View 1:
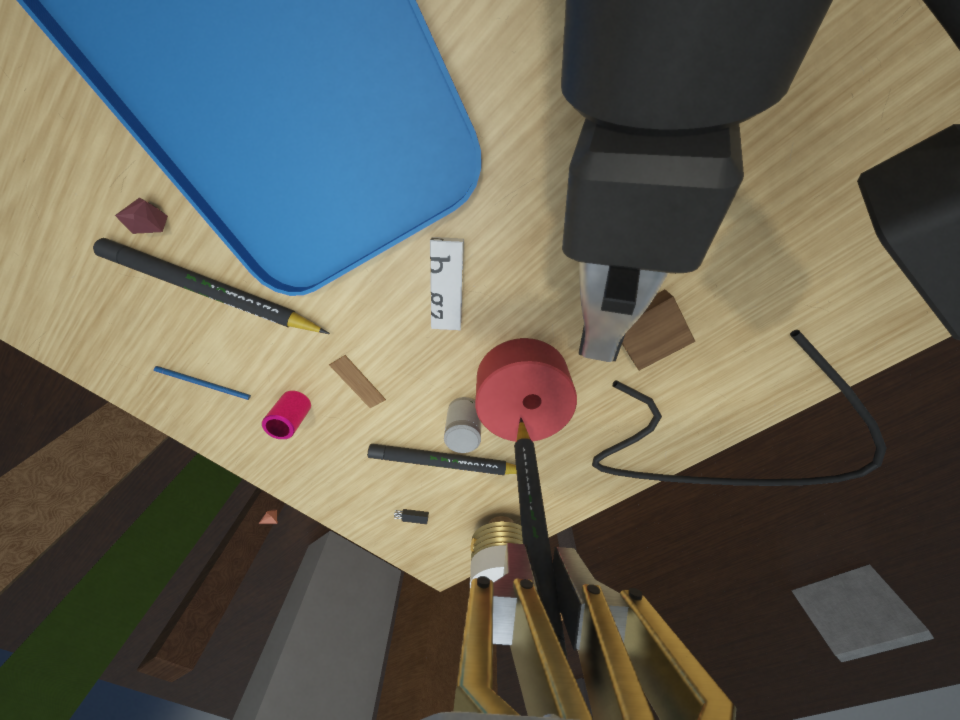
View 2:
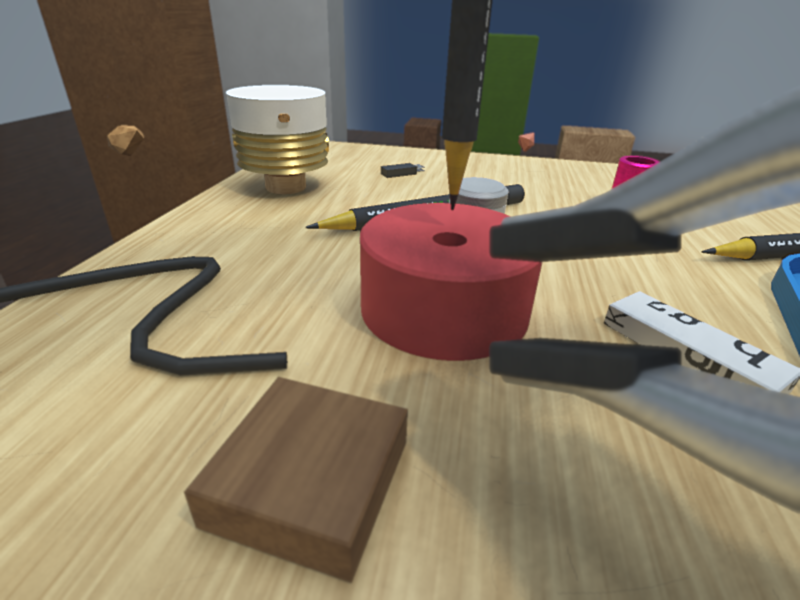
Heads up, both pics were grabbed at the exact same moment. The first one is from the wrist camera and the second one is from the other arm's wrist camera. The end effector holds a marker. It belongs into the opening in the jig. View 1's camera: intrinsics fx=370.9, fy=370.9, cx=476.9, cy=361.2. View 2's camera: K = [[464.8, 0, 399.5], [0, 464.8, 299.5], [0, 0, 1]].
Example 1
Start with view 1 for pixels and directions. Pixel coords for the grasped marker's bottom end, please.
(520, 417)

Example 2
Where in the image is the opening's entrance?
(532, 401)

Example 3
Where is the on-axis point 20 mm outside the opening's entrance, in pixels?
(535, 421)

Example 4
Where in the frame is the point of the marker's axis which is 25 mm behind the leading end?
(524, 444)

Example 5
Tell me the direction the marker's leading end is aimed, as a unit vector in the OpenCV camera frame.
[0.02, -0.51, 0.86]

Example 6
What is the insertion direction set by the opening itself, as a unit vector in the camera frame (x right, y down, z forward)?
[0.02, -0.51, 0.86]

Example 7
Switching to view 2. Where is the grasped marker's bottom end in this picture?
(452, 209)

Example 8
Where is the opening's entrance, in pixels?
(449, 239)

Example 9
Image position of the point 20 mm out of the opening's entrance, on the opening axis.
(454, 185)

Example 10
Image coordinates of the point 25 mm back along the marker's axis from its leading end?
(458, 141)

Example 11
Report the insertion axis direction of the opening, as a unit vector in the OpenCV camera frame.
[-0.03, 0.85, 0.52]

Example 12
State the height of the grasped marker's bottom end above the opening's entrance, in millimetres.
7.1

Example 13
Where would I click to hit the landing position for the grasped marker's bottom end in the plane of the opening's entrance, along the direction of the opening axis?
(450, 227)

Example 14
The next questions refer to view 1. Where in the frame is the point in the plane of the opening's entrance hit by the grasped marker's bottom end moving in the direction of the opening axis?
(520, 411)

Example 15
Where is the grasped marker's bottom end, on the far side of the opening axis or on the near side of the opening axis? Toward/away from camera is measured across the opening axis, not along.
Far side

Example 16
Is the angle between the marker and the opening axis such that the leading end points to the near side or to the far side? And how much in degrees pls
0°
